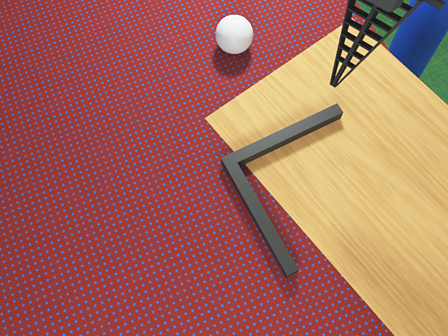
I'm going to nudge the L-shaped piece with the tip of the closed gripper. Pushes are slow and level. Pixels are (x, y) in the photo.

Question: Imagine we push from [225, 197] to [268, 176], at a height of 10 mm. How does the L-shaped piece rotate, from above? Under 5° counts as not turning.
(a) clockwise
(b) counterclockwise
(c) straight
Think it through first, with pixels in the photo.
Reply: In the photo, it goes mostly right.
The center of mass is at [272, 174].
The push's line passes through the center of mass.
Pushing right, through the center of mass, slides it with almost no turn.
Answer: c
